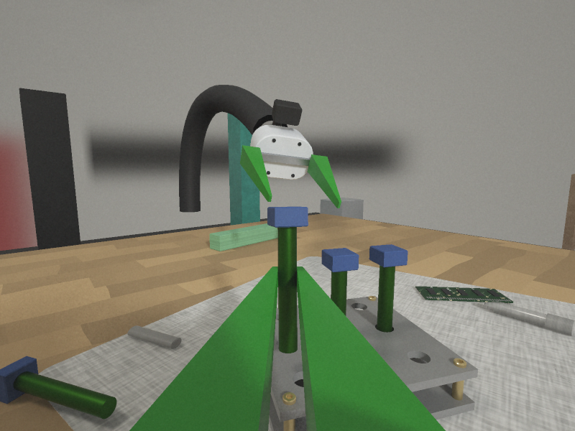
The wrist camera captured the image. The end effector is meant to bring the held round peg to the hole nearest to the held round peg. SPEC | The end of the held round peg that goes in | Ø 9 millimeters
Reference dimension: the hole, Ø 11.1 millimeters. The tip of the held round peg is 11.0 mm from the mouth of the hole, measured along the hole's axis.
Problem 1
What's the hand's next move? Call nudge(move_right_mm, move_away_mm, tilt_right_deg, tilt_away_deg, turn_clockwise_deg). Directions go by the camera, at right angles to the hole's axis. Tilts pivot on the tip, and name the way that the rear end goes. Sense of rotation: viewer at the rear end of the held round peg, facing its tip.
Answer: nudge(7.8, -6.1, 1, -6, 0)
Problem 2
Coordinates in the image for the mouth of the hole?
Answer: (304, 378)
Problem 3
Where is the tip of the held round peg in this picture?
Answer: (288, 348)
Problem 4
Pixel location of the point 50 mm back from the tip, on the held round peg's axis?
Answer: (287, 244)
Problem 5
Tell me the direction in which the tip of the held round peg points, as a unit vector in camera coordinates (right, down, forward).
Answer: [0.01, 1.00, 0.04]
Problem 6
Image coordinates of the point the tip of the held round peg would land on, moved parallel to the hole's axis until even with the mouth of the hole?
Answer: (288, 370)
